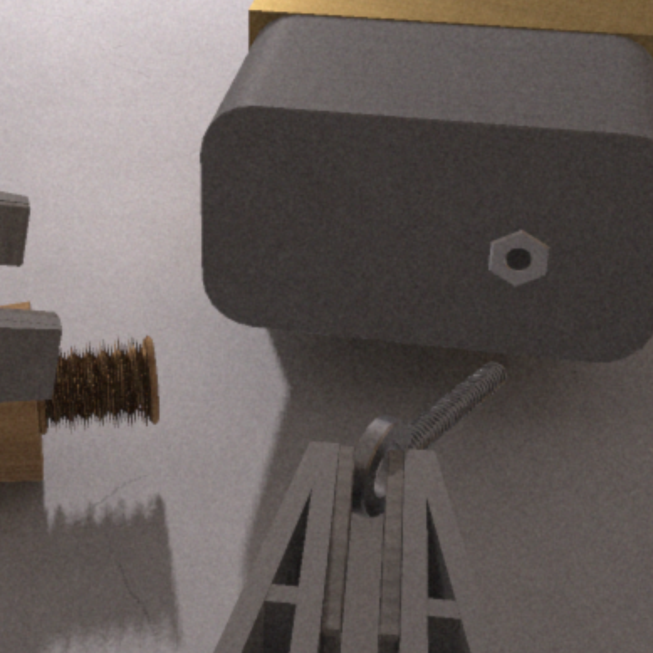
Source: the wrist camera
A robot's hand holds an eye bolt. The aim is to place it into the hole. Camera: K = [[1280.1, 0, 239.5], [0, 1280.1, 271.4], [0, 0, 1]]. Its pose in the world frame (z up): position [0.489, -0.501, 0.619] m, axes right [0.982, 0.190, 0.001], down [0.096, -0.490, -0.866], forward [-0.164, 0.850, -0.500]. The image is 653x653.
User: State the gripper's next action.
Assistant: Swing the eye bolt's back end 22° right and 12° to the far side, pivoting on its leading end. Shift the eye bolt 3 mm right and 2 mm to the far side. Then slide it straight in.
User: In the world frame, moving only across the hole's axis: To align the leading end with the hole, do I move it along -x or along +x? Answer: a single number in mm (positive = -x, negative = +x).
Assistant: -3
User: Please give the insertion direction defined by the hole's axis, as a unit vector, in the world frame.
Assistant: [0.00, 1.00, 0.00]
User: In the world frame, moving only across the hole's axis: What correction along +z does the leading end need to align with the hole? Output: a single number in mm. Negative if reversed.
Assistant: -2
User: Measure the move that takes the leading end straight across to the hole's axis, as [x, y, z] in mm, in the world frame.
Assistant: [3.3, 0.0, -1.5]
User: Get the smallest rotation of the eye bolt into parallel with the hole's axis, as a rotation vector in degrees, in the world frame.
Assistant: [10, 0, 23]
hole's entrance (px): (518, 260)
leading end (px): (494, 374)
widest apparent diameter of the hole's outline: 26 px
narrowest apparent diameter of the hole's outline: 22 px
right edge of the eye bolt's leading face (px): (507, 376)
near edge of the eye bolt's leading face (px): (496, 361)
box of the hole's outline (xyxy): [505, 248, 531, 271]
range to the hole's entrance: 22.0 cm
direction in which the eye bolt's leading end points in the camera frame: [0.56, -0.26, 0.79]
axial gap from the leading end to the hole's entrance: 37 mm
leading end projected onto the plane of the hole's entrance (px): (499, 250)
